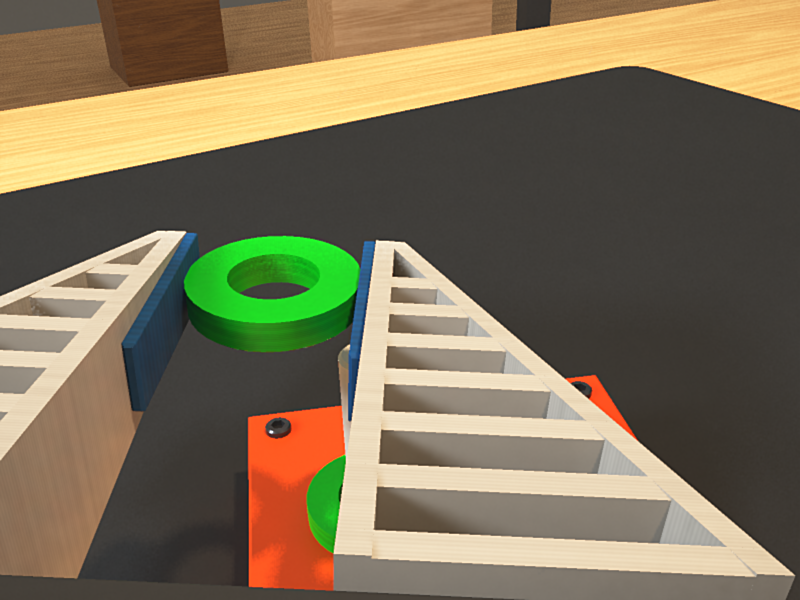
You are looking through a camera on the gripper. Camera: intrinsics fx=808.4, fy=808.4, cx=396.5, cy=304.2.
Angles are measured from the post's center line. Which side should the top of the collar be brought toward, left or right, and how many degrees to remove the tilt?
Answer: Left, 3°
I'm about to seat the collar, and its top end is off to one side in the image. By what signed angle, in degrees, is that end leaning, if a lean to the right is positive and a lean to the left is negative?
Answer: 3°
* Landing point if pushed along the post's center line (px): [286, 391]
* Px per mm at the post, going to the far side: 4.0
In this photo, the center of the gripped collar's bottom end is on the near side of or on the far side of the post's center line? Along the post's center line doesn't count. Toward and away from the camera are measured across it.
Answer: Near side
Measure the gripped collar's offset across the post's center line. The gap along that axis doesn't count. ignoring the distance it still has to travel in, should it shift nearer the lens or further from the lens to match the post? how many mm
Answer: further from the lens, 7.1 mm
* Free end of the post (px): [365, 353]
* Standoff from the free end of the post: 13.2 mm
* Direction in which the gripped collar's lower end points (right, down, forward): [-0.02, 0.85, 0.52]
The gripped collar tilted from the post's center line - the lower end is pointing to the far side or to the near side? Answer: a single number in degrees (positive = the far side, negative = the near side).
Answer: 1
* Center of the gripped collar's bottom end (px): [275, 304]
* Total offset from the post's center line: 13.2 mm
